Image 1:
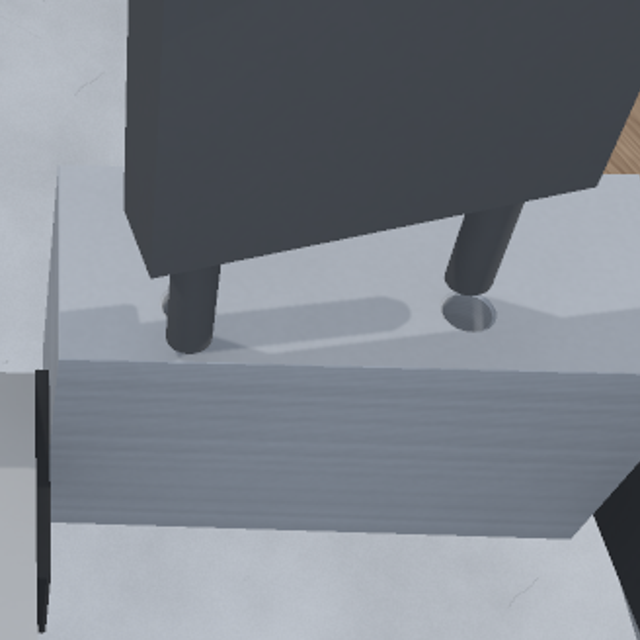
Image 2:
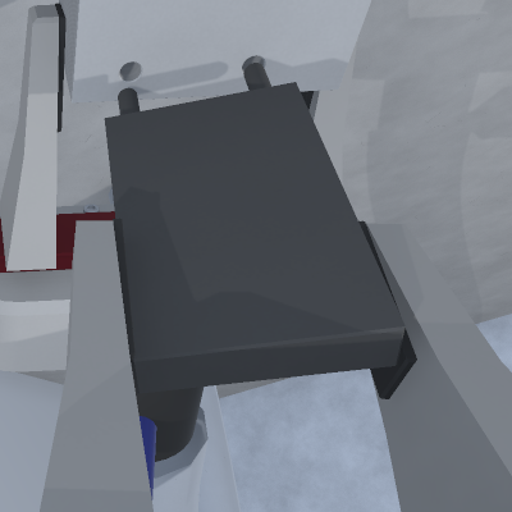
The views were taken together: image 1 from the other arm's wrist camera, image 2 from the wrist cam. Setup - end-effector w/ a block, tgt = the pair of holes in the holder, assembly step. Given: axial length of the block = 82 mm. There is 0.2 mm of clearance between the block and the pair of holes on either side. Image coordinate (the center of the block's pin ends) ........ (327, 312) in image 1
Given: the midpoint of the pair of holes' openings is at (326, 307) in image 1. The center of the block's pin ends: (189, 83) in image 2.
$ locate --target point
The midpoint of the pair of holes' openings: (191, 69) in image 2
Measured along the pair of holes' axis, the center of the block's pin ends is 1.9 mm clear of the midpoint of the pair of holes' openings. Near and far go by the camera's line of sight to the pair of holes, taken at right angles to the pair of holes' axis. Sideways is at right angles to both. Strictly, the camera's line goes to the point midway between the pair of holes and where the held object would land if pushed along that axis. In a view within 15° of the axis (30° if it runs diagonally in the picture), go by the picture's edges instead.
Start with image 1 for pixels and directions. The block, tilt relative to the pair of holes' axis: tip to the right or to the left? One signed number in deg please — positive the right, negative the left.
+5.7
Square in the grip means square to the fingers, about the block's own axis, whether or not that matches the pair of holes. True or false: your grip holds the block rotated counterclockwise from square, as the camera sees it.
True
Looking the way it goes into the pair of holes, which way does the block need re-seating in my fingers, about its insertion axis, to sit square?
Clockwise
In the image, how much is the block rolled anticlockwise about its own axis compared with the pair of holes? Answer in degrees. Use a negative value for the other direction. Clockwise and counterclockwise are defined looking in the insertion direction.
+12.7
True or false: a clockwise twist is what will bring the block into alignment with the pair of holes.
True
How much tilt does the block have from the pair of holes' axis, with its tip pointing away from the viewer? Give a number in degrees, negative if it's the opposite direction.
0.0
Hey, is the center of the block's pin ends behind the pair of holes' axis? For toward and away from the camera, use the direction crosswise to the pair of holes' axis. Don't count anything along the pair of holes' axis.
no
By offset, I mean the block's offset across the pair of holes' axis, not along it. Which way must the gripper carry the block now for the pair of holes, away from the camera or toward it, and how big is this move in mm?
Away from the camera, 2.3 mm.
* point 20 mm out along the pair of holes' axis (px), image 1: (386, 153)
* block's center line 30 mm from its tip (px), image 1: (390, 43)
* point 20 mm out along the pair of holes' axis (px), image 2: (213, 121)
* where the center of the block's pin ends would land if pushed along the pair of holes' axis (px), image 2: (187, 78)
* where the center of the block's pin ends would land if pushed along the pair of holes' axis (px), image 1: (322, 325)
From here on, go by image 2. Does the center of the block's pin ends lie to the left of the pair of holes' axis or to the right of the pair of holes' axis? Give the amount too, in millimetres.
left, 1.6 mm
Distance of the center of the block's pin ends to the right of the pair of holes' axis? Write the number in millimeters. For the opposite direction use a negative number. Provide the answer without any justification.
-1.6
